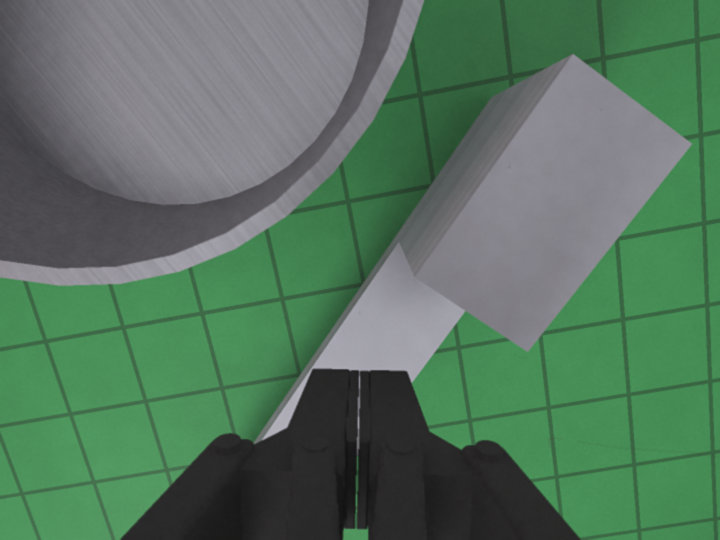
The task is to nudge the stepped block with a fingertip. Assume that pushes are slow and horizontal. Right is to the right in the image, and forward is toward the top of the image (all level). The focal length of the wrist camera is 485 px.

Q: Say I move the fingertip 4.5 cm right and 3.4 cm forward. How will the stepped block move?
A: It slides, and turns counterclockwise by about 20° (seen from above).

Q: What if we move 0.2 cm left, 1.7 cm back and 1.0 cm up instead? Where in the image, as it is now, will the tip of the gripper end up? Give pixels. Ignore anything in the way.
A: (350, 489)

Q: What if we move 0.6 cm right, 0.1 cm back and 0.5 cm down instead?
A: (383, 401)
